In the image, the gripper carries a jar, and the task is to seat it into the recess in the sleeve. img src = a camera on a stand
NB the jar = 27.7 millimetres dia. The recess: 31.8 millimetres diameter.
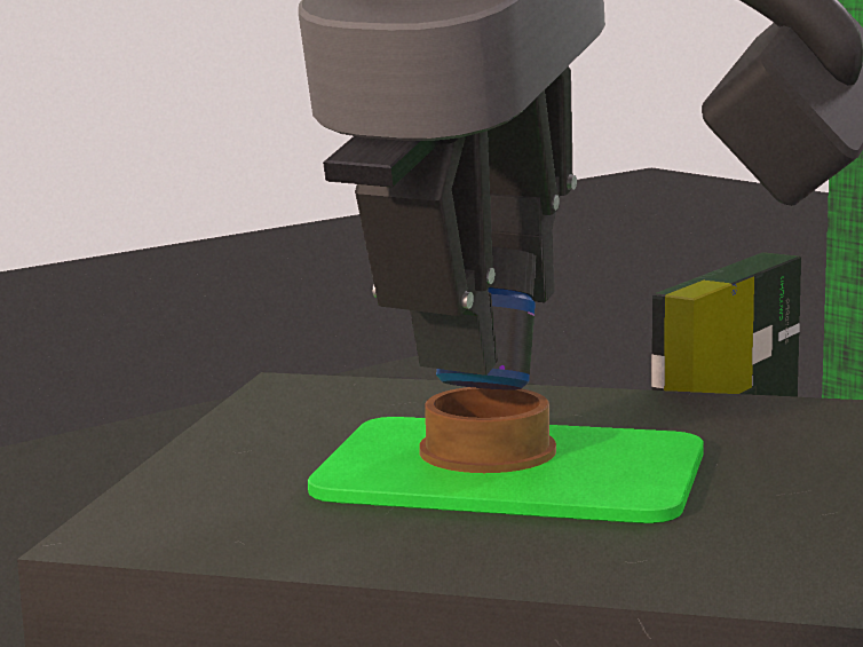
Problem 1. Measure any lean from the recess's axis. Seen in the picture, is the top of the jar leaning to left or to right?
right
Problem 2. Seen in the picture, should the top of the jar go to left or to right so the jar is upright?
left
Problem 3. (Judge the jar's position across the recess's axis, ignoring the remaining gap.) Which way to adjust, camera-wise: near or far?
Far.
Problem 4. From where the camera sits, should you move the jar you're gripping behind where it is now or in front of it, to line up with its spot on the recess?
Behind
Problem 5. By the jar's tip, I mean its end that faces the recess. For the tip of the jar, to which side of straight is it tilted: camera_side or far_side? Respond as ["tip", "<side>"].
["tip", "camera_side"]
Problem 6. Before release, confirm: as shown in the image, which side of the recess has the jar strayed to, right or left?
Left
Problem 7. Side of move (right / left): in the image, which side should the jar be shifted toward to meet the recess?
Right
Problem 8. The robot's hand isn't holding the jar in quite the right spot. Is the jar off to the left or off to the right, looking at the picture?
It's off to the left.
